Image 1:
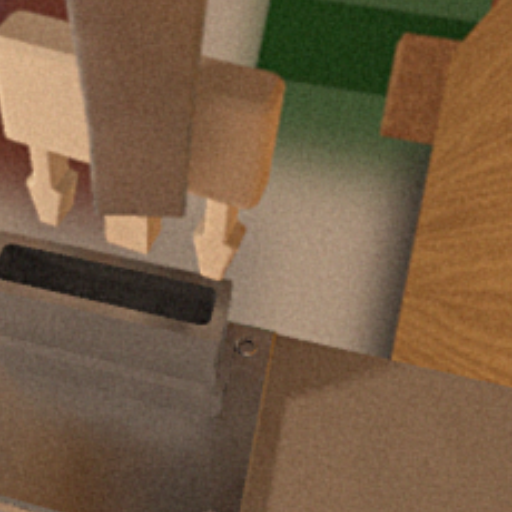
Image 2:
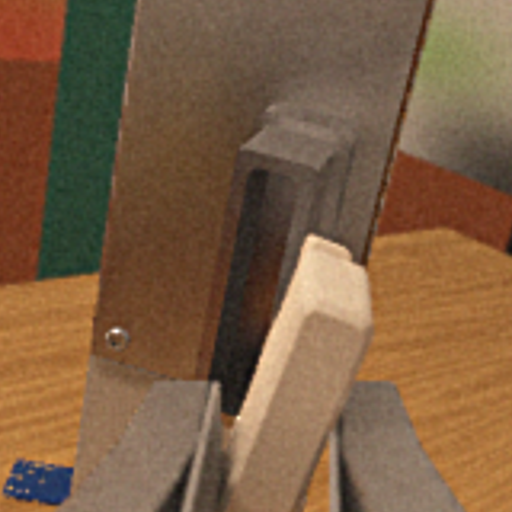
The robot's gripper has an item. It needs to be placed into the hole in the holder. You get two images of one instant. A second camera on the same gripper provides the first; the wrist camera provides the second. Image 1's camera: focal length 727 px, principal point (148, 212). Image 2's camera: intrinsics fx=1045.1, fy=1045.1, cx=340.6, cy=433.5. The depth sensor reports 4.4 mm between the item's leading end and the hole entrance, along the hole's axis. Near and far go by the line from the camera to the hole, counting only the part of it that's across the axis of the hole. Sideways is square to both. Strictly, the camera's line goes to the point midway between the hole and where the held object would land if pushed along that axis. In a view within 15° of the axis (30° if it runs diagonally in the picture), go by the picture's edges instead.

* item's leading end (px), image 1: (133, 237)
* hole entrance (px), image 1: (102, 282)
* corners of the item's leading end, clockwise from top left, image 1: (55, 198), (233, 255), (220, 281), (38, 220)
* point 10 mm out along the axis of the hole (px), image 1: (97, 252)
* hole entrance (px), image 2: (248, 300)
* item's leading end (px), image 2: (286, 345)
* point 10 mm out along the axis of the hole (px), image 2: (233, 322)
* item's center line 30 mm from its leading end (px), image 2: (278, 438)
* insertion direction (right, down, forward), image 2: [0.14, -0.43, 0.89]
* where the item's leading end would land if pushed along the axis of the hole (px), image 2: (292, 335)
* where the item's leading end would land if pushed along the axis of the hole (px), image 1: (135, 251)
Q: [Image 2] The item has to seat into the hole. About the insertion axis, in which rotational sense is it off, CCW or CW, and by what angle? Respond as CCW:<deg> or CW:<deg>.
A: CW:8
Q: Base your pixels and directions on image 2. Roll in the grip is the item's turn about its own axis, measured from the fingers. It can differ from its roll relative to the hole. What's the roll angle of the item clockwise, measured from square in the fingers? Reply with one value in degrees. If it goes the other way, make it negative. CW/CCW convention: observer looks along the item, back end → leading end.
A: 21
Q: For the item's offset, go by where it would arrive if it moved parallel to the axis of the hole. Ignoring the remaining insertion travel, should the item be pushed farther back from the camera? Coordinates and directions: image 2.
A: No.
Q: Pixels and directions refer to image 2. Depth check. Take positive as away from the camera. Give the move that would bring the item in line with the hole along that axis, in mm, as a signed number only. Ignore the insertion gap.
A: -1.2
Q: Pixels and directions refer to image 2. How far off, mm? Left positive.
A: -8.3 mm
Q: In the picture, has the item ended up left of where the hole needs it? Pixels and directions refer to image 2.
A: No
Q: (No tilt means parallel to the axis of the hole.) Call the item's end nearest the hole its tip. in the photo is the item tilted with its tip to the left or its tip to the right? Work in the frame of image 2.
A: left
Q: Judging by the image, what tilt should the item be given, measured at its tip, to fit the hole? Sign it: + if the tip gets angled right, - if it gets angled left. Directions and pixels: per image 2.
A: 8°
